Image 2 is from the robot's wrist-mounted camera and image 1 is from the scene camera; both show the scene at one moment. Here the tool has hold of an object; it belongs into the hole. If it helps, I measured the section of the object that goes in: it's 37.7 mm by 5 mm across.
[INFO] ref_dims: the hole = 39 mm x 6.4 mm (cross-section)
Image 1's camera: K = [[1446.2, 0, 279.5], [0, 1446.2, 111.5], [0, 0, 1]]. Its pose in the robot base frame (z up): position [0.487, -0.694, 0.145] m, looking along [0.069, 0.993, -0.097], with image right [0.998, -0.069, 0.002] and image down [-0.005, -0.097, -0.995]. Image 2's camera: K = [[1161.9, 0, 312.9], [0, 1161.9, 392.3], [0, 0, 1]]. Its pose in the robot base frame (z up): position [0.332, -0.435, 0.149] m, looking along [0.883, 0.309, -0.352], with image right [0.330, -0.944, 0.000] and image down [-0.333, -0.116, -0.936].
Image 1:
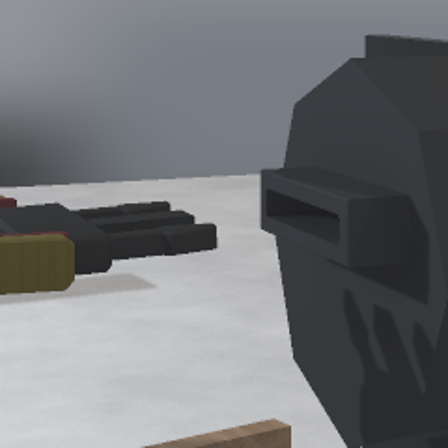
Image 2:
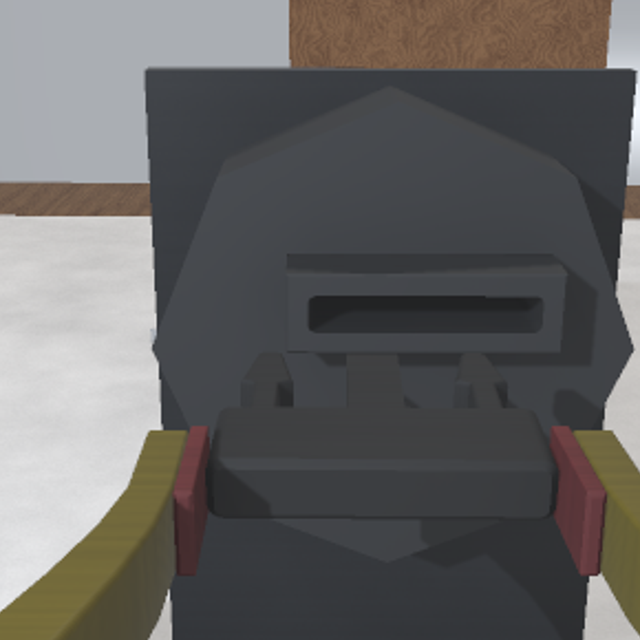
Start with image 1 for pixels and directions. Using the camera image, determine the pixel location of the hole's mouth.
(300, 215)
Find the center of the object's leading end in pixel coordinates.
(190, 223)
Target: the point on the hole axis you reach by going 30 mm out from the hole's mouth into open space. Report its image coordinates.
(165, 224)
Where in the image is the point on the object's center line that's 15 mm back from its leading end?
(121, 231)
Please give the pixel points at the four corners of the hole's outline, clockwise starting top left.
(265, 187), (339, 215), (339, 246), (265, 215)
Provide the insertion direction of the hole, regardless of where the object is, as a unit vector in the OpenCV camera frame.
[0.92, -0.04, 0.39]
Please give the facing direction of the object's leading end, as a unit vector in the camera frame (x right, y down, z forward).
[0.92, -0.07, 0.37]
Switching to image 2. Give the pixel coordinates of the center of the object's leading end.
(371, 368)
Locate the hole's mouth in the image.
(425, 314)
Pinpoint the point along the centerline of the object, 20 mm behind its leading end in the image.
(376, 423)
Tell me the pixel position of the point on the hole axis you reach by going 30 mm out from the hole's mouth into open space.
(443, 376)
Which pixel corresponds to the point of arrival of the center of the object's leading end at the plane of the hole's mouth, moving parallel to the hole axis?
(366, 326)
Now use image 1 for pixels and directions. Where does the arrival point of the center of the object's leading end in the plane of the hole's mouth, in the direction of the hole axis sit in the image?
(282, 217)
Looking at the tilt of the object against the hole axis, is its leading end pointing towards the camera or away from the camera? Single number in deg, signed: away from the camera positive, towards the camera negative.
-1
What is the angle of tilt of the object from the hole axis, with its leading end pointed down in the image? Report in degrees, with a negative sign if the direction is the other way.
-2
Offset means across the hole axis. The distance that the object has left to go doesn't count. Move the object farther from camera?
No
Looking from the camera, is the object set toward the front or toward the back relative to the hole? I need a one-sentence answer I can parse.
It is set toward the back.
